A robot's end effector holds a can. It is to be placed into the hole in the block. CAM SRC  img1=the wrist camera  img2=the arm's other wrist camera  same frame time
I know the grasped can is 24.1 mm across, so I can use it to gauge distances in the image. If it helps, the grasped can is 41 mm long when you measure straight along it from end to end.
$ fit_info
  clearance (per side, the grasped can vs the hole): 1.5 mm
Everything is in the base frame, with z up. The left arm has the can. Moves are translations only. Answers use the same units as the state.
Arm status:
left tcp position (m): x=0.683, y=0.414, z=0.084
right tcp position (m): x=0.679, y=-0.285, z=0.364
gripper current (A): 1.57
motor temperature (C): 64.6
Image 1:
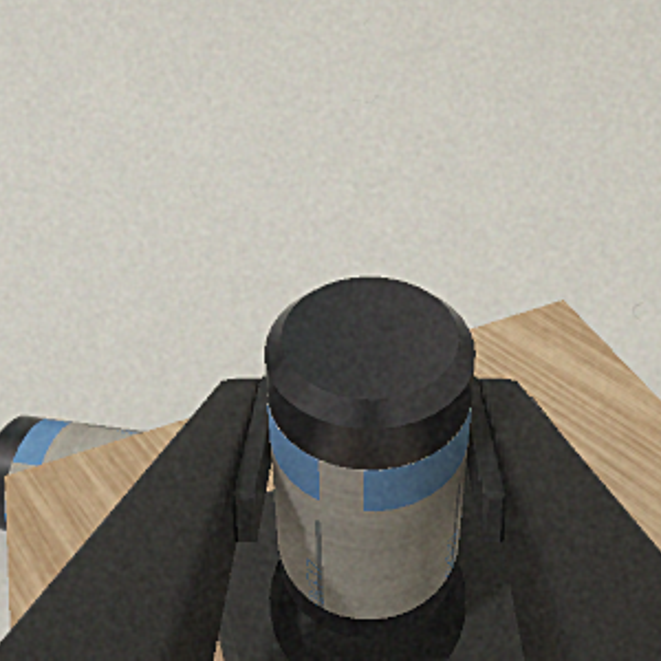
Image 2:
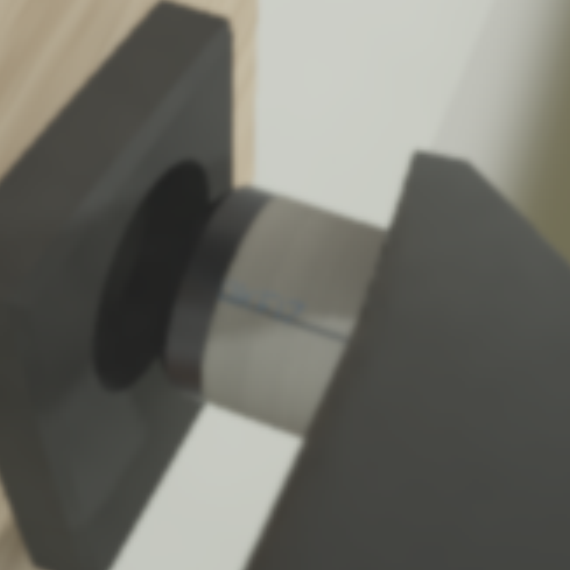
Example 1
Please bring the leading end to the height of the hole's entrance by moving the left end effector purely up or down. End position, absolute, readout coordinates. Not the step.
x=0.683, y=0.414, z=0.080

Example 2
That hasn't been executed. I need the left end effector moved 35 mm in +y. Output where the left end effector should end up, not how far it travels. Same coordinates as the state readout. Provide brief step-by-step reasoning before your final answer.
Now at x=0.683, y=0.414, z=0.084
Move by x=0.000, y=0.035, z=0.000
x: 0.683 + 0.000 = 0.683
y: 0.414 + 0.035 = 0.449
z: 0.084 + 0.000 = 0.084
So: x=0.683, y=0.449, z=0.084
